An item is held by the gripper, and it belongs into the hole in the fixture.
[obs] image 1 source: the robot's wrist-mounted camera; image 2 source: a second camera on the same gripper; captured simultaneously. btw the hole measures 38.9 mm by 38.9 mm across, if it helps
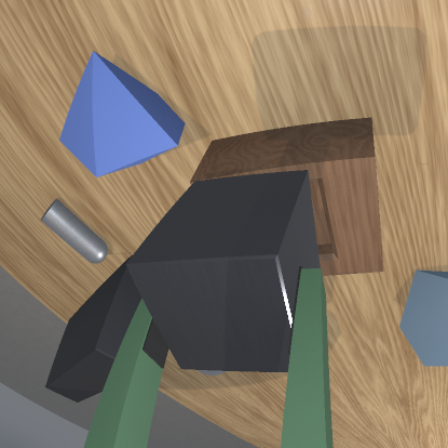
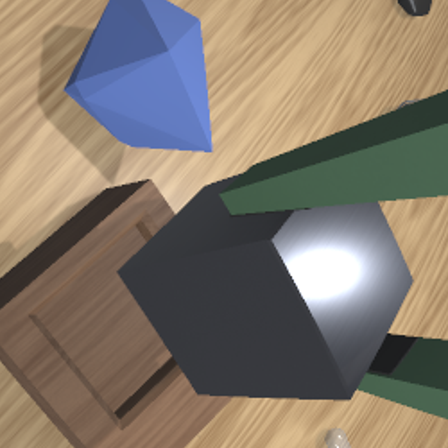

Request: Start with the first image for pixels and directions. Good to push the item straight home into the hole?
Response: No. Tilt the item's rear end 6 deg to the right and 12 deg away from the viewer, pivoting on its leading end. Roll it 3 deg anticlockwise, as seen from its rear end. Shift the item 6 mm to the right and 14 mm away from the viewer. Then guide it straight in.
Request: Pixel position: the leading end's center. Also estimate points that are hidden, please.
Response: (259, 225)
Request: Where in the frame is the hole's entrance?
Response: (277, 228)
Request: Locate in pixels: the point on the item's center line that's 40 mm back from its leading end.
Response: (224, 306)
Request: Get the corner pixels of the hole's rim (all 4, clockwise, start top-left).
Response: (215, 196), (317, 182), (333, 256), (246, 264)
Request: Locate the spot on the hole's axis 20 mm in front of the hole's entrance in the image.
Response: (269, 266)
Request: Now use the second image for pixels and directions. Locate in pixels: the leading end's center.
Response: (201, 287)
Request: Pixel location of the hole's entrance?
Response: (134, 321)
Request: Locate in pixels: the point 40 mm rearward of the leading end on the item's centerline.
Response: (328, 267)
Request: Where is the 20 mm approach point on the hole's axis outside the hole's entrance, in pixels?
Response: (172, 330)
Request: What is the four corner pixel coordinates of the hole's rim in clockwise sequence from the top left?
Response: (37, 315), (144, 219), (218, 326), (123, 421)
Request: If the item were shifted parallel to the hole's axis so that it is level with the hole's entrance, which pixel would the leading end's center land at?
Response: (172, 284)
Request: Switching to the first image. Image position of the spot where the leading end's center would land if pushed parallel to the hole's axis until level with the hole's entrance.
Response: (266, 198)
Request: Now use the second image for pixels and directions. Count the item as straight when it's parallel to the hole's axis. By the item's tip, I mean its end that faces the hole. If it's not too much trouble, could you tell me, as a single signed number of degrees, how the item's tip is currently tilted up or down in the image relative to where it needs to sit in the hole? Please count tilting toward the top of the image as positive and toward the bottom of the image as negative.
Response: -10°
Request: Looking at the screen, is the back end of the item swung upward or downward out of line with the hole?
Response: upward
